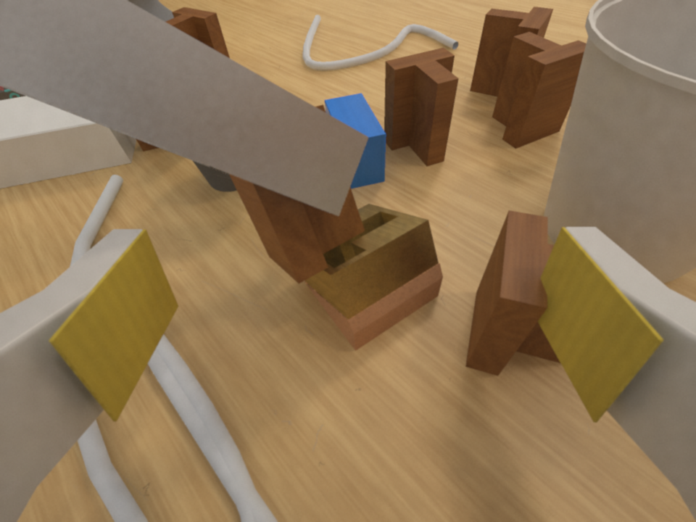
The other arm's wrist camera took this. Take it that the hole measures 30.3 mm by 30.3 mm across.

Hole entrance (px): (353, 233)
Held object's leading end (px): (321, 247)
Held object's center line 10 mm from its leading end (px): (310, 220)
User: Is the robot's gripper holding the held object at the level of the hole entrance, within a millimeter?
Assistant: Yes
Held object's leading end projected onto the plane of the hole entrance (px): (321, 248)
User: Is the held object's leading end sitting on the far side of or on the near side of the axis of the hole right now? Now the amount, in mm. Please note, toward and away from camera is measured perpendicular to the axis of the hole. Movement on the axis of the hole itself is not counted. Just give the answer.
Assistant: 2.5 mm to the near side
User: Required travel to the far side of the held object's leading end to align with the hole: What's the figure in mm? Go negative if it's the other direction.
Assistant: +2.5
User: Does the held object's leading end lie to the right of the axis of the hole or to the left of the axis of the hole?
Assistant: Left
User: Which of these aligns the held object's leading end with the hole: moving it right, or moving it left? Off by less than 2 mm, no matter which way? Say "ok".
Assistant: Right
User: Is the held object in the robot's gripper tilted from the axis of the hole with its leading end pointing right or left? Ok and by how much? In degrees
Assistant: 0 degrees
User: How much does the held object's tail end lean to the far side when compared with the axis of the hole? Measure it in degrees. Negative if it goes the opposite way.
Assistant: 0
